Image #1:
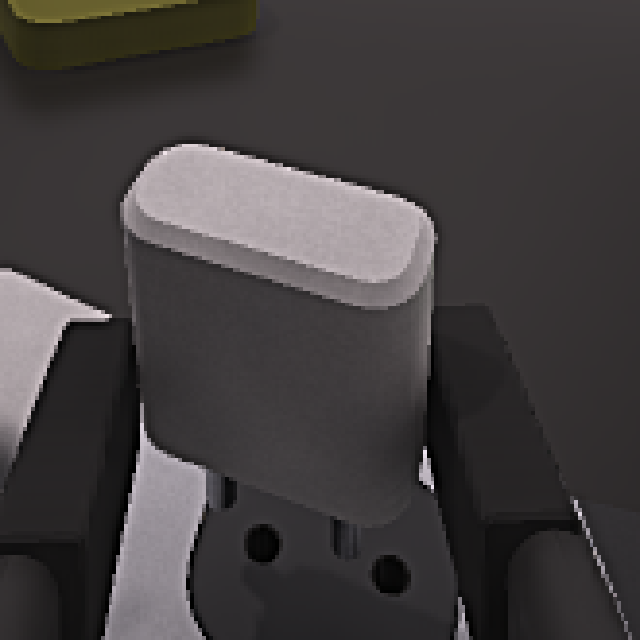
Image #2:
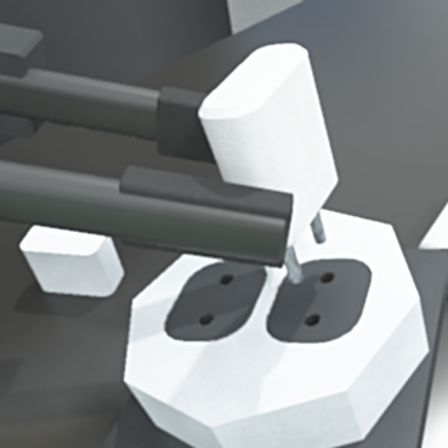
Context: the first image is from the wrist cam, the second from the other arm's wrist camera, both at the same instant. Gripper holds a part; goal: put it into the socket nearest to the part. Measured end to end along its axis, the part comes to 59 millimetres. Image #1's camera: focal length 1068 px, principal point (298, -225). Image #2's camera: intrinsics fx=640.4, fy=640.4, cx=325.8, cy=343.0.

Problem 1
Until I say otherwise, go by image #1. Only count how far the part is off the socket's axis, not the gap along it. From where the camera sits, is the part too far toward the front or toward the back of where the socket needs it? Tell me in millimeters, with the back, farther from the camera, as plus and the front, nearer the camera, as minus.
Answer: -1.2 mm
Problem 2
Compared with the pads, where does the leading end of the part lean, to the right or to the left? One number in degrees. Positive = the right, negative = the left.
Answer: 0.0
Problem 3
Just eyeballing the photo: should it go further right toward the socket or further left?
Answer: It should go further right.
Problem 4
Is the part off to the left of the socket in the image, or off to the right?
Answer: It's off to the left.
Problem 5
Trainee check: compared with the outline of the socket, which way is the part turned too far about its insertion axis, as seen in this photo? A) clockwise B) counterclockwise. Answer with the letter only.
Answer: A
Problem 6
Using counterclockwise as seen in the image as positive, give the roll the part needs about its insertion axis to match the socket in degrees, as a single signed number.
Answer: 8.2
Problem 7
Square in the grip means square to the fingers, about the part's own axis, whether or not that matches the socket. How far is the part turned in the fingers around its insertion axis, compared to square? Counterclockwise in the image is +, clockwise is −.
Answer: -22.5°
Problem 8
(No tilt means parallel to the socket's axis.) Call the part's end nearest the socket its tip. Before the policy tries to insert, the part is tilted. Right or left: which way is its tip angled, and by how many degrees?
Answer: Right, 2.0 degrees
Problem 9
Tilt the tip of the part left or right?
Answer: Left
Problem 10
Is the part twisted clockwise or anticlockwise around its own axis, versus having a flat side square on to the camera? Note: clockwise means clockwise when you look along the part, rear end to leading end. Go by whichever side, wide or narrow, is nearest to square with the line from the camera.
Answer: Clockwise
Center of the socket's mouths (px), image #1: (326, 559)
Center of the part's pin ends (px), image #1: (283, 520)
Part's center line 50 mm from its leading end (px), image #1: (277, 260)
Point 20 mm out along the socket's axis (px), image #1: (331, 470)
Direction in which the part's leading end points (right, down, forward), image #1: [0.01, 0.92, 0.40]
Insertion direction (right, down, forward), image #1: [-0.03, 0.91, 0.41]
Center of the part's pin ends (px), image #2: (309, 260)
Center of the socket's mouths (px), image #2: (319, 297)
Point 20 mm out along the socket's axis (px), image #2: (302, 248)
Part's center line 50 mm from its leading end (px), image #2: (262, 106)
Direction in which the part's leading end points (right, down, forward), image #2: [0.22, 0.70, 0.68]
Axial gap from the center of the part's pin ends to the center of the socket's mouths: 10.2 mm
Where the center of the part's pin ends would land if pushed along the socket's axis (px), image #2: (317, 284)
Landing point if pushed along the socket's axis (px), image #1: (281, 564)
